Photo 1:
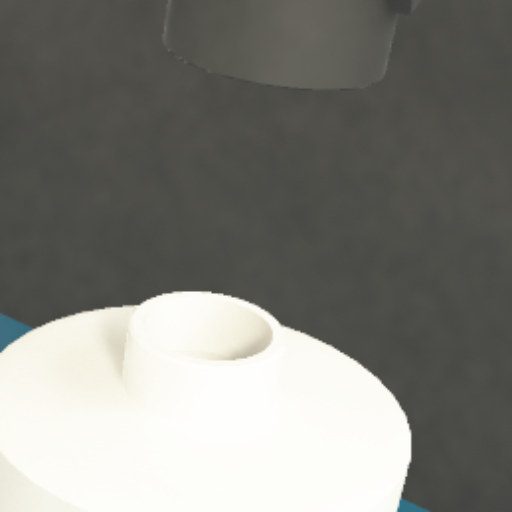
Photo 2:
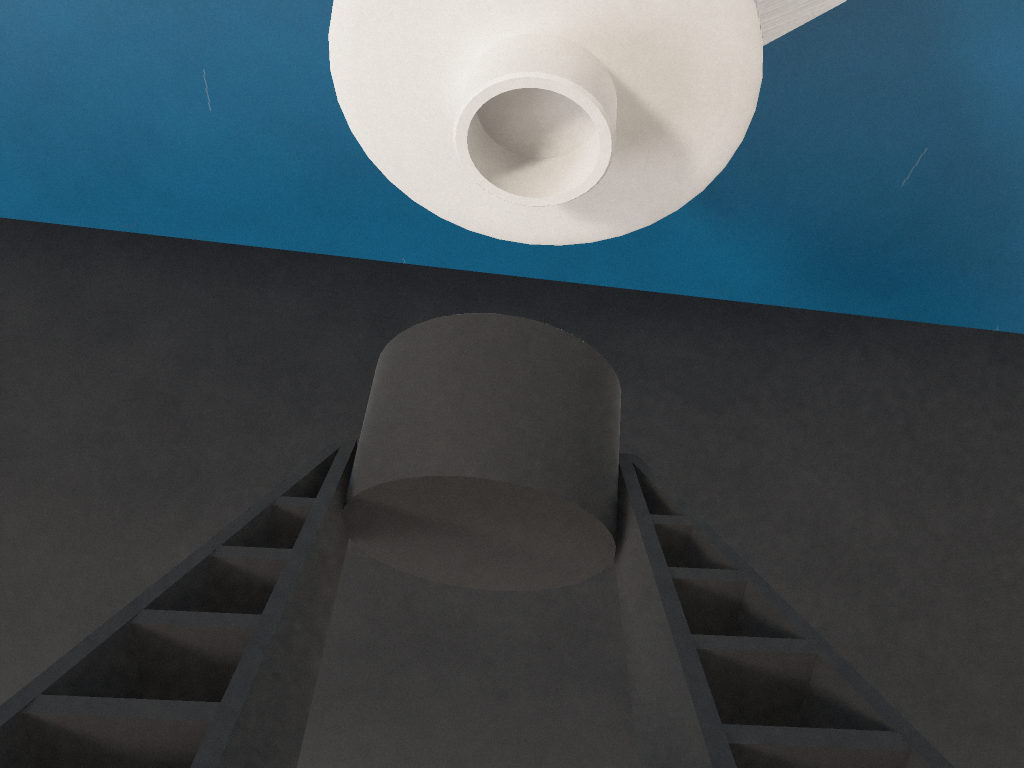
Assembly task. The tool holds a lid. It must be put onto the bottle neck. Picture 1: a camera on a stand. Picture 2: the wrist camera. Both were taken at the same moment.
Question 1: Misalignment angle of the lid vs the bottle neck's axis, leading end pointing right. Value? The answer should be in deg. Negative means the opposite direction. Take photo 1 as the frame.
-1.2
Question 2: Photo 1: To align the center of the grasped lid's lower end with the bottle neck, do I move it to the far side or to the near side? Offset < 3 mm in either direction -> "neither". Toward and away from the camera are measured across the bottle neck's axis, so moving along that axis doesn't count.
Near side
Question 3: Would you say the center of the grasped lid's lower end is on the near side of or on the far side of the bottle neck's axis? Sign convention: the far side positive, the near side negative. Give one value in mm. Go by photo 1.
5.3
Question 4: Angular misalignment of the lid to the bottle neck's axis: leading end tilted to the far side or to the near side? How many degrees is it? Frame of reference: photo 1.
2.6 deg to the near side
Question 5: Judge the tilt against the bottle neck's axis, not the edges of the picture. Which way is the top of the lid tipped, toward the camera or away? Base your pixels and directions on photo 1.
away
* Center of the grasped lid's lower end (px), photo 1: [273, 56]
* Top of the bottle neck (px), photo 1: [208, 327]
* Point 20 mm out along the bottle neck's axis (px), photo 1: [226, 203]
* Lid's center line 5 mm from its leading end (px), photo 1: [280, 18]
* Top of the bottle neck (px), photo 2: [533, 146]
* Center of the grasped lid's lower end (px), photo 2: [498, 388]
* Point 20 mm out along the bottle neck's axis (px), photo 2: [519, 240]
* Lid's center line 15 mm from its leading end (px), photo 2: [483, 496]
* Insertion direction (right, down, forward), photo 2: [0.10, -0.79, 0.60]
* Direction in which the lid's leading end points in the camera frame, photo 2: [0.10, -0.82, 0.56]
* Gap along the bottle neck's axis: 39.9 mm
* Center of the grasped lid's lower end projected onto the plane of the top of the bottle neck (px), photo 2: [527, 179]
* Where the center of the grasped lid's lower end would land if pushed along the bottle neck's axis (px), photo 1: [232, 314]
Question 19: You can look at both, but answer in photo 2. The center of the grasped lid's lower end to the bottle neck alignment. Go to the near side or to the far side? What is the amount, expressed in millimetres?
6.3 mm to the near side
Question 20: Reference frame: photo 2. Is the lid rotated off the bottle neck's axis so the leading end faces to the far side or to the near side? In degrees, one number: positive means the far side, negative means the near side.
-2.8
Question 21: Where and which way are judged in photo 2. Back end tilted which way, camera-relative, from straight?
Away from the camera.
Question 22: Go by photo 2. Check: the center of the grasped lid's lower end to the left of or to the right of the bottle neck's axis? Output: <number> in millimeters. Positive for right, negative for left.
-0.1
